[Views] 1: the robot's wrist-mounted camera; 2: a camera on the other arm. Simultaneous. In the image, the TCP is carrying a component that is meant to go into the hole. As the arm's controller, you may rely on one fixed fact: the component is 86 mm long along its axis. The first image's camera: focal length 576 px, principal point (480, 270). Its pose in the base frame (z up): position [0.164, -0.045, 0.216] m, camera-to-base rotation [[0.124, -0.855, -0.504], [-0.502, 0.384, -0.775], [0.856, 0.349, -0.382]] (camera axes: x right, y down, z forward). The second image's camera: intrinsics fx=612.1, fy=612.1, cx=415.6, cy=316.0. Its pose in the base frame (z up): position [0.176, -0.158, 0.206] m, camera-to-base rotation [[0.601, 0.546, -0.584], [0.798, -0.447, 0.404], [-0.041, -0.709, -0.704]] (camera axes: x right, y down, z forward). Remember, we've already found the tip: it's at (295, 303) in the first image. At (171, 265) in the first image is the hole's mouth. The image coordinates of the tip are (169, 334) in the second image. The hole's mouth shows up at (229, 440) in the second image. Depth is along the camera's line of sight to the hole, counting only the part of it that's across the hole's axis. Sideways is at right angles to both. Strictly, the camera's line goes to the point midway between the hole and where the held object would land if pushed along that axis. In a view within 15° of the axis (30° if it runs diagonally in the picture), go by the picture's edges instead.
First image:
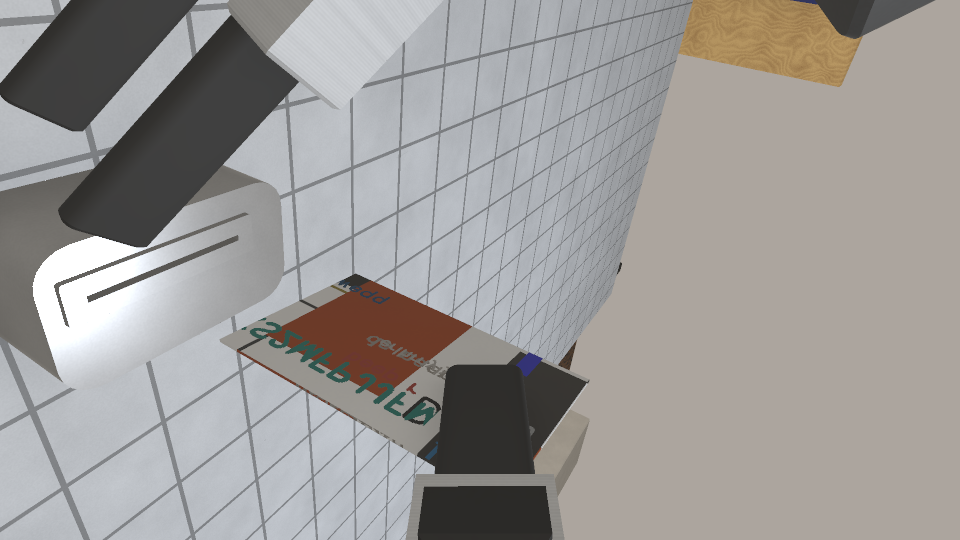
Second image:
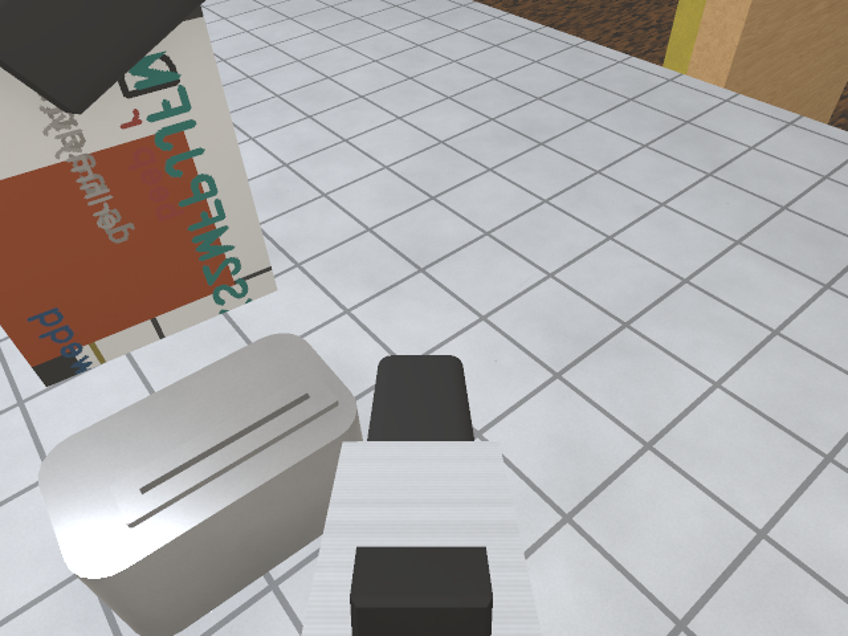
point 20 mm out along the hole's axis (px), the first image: (210, 286)
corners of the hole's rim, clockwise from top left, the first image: (86, 296), (237, 234), (238, 240), (88, 302)
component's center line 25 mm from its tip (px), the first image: (359, 335)
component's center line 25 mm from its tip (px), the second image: (129, 250)
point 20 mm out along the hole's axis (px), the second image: (211, 400)
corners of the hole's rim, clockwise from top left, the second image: (139, 488), (307, 392), (310, 397), (142, 494)
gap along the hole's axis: 54.9 mm
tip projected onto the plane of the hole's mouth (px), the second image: (229, 462)
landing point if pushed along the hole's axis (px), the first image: (176, 243)

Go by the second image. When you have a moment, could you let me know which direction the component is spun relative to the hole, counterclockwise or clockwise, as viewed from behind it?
Clockwise

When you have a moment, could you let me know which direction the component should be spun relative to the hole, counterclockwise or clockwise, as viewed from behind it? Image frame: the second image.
Counterclockwise

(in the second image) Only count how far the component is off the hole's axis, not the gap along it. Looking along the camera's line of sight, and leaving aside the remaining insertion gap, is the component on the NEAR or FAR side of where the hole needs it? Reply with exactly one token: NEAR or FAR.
NEAR

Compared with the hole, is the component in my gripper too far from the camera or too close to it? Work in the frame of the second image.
It's too close to the camera.
